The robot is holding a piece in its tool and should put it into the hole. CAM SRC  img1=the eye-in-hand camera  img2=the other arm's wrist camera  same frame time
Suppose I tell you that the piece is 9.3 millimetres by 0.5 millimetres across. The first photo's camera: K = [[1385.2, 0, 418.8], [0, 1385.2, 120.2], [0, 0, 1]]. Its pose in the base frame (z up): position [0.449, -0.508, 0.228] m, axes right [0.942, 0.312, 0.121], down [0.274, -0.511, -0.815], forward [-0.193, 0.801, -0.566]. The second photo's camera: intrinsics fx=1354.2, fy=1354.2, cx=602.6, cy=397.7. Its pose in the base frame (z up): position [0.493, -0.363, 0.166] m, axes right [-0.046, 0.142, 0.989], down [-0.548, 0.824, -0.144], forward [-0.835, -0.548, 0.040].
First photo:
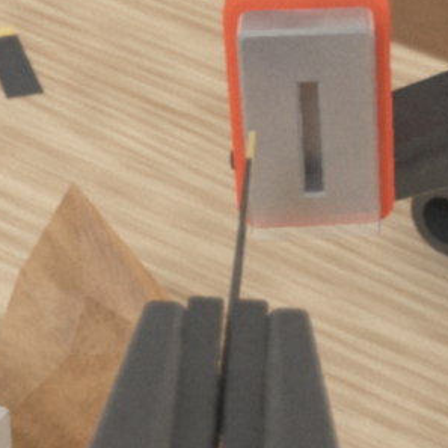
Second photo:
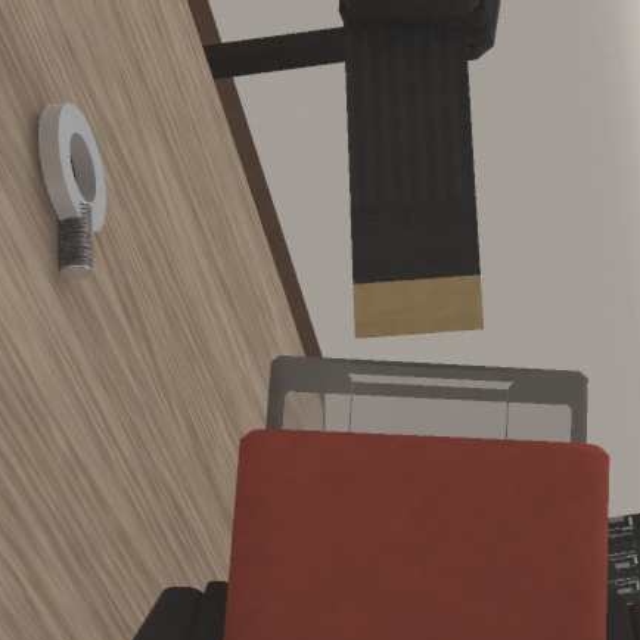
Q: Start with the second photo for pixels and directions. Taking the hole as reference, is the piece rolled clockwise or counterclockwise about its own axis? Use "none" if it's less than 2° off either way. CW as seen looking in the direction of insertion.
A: Clockwise
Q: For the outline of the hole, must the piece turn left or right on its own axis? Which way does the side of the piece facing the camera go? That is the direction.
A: Right
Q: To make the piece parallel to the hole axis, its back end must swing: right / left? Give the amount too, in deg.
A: 5.5° right
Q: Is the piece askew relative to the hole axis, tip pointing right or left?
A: Right
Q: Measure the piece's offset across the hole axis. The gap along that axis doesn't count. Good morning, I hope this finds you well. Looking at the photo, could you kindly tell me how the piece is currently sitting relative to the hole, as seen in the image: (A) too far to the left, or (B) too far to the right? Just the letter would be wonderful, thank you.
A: A
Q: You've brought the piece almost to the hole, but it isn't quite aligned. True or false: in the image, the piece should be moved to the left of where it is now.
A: False
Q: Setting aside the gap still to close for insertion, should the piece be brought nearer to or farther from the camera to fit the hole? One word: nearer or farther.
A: nearer
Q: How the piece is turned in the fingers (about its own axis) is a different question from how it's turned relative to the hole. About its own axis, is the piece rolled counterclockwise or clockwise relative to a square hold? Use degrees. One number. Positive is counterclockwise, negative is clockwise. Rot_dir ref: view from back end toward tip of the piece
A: 0.2
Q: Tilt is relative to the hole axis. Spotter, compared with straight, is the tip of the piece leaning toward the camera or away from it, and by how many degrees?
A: Toward the camera, 1.8°
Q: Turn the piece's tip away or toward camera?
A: away
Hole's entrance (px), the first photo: (311, 140)
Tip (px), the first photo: (248, 178)
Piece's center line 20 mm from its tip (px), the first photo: (229, 333)
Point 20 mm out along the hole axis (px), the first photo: (309, 260)
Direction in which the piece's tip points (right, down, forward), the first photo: [-0.04, -0.51, 0.86]
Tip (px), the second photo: (419, 333)
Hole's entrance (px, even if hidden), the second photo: (431, 381)
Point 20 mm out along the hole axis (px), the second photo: (444, 108)
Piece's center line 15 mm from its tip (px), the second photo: (410, 141)
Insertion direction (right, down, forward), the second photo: [-0.02, 0.98, -0.22]
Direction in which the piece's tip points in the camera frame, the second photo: [0.08, 0.97, -0.23]
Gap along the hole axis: 0.0048 m
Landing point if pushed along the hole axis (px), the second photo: (416, 397)
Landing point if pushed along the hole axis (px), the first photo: (251, 153)
